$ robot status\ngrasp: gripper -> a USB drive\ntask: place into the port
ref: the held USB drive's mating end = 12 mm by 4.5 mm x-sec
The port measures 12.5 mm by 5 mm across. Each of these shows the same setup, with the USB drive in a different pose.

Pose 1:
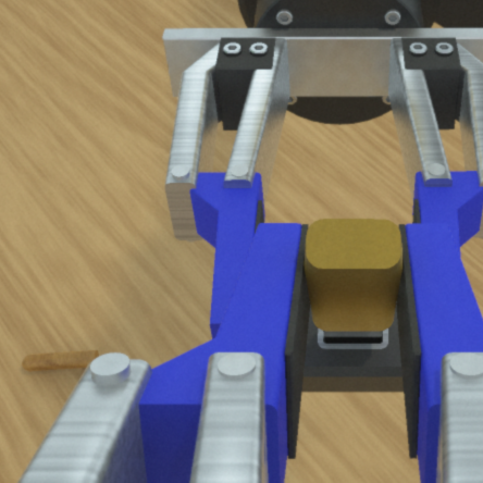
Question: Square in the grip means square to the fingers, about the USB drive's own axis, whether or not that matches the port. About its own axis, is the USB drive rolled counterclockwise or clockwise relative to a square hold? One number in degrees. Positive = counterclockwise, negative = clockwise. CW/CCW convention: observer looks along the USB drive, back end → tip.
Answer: 0
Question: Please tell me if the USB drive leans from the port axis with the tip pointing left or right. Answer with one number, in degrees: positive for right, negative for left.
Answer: 0
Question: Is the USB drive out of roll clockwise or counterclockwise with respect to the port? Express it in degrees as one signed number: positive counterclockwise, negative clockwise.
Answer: 0
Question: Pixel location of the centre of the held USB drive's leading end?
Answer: (353, 325)
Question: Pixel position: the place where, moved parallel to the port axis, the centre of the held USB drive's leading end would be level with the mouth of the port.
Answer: (353, 331)

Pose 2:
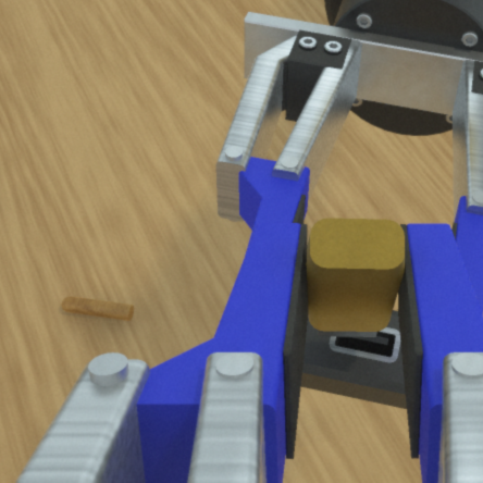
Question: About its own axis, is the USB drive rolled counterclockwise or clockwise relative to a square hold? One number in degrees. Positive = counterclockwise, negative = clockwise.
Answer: 0
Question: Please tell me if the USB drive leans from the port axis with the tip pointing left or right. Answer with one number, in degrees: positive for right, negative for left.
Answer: -2
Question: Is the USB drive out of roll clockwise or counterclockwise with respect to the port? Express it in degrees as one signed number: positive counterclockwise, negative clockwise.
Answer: +11
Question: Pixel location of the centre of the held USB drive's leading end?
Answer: (347, 326)
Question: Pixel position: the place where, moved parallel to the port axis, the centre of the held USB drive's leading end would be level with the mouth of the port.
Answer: (347, 335)

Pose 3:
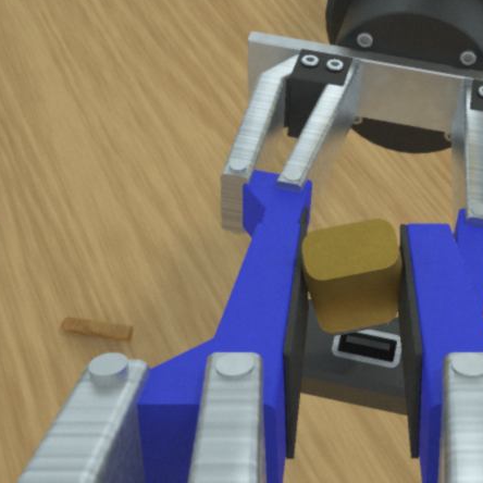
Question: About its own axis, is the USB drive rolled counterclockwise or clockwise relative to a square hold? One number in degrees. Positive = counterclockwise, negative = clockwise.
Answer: +11
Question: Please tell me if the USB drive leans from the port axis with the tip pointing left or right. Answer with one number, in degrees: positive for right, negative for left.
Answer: +2
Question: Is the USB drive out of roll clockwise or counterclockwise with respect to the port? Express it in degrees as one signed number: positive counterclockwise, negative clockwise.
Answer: +23
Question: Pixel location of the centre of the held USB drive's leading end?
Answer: (358, 320)
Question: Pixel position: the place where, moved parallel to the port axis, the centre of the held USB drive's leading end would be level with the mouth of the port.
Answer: (357, 336)

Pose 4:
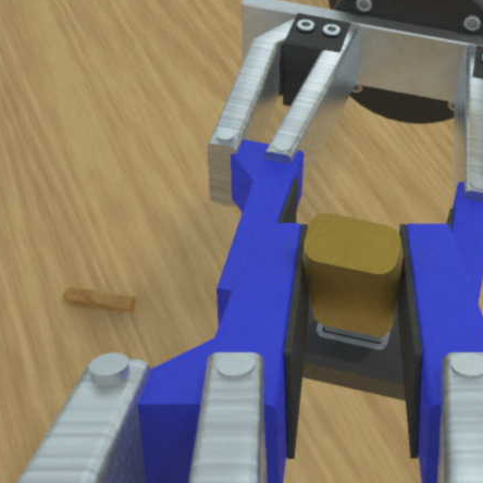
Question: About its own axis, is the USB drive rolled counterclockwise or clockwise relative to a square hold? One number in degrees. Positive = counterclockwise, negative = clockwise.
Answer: -13
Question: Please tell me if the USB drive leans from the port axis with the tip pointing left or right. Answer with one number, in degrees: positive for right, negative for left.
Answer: 0
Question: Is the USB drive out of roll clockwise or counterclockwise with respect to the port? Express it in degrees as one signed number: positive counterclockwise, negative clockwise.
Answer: 0
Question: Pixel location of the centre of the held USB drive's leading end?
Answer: (355, 326)
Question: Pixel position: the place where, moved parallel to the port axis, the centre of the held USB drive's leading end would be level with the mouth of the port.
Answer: (355, 326)
